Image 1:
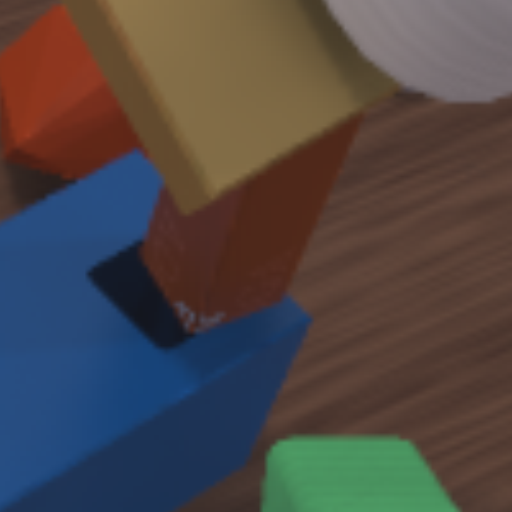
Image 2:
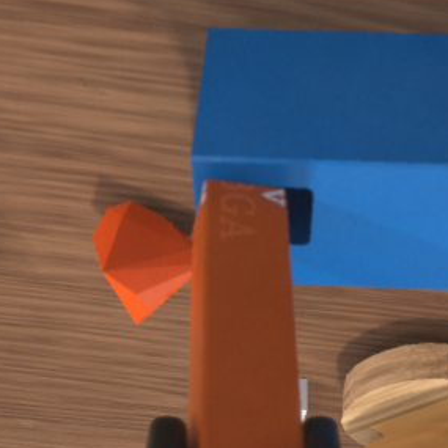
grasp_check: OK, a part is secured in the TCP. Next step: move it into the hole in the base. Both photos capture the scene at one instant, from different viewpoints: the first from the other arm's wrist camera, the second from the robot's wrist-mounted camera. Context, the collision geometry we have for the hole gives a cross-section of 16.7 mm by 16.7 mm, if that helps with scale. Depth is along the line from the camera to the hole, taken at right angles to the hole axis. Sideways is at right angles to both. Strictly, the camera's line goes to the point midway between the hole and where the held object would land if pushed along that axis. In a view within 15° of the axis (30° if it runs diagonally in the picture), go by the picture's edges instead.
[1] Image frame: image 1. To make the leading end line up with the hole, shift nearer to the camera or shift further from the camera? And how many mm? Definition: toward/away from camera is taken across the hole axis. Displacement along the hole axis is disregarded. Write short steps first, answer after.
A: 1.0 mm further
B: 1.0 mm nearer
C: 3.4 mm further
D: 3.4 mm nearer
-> Image 1: leading end at [210, 276], hole at [167, 287]
Image 2: leading end at [238, 211], hole at [267, 216]
Let g be the gap along the axis, d the offset away from image 1's camera, and s the offset to the right in image 1
s ≈ 5.0 mm
In image 1 it looks 3.2 mm out along the axis: 0.66 g + 0.75 d - 0.01 s = 3.2
In image 2 it looks -5.6 mm across the axis (right is positive): -0.84 d - 0.55 s = -5.6
Solving: g = 1.1 mm, d = 3.4 mm
=> D
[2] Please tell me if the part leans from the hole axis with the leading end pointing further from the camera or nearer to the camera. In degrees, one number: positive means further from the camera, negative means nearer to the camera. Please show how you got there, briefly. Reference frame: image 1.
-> If it were straight, the part would be seen about 42° from end-on
It's seen about 37° from end-on
Its back end leans 42 - 37 = 5° nearer to the camera, so its leading end points further from the camera
=> 5
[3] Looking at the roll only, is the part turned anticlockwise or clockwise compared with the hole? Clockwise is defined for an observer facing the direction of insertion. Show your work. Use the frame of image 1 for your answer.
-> Across its leading end, its midline runs from [184, 235] to [237, 319]
Matched to the hole, that would run from [174, 239] to [247, 314]
So it's rolled about 13° clockwise
=> clockwise
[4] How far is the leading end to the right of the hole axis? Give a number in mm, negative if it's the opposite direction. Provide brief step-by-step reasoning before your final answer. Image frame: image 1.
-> Leading end at [210, 276], hole at [167, 287]
Gap along the axis ≈ 1.0 mm
Pushed straight in, it lands at [208, 281]
Its miss has a component of 36.9 px to the right
Scale that way ≈ 7.36 px/mm
Offset = 36.9 / 7.36 = 5.0 mm
=> 5.0
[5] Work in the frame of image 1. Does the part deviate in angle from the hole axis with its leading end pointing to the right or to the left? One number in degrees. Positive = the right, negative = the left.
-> 0
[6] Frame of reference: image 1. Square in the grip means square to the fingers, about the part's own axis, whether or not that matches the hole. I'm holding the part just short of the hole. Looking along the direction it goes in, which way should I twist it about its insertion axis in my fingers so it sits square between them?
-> Counterclockwise
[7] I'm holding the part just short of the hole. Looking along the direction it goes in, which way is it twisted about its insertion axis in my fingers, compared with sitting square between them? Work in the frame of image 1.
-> Clockwise
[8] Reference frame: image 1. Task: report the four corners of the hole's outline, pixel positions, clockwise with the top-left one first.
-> [82, 272], [171, 222], [252, 301], [163, 354]
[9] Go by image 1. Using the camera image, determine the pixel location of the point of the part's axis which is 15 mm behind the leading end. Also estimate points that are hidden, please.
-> [235, 212]
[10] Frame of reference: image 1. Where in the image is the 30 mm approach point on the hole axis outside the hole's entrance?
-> [222, 137]
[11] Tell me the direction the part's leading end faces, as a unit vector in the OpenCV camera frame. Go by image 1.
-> [-0.04, 0.49, 0.87]
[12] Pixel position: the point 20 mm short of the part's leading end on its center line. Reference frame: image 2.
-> [239, 295]
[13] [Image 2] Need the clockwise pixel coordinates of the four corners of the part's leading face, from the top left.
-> [205, 177], [287, 188], [268, 242], [191, 232]
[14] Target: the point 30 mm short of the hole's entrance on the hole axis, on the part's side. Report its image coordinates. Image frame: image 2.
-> [260, 351]
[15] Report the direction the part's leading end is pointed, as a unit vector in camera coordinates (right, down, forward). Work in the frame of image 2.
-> [-0.02, -0.77, 0.64]
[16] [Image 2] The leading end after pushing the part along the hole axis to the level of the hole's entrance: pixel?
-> [238, 206]
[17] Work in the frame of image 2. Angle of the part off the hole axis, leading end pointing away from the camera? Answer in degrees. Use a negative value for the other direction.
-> 3
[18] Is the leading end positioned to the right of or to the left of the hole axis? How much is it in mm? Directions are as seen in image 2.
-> 5.7 mm left
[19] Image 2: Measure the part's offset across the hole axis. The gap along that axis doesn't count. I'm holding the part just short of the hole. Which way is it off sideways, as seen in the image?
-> Left.
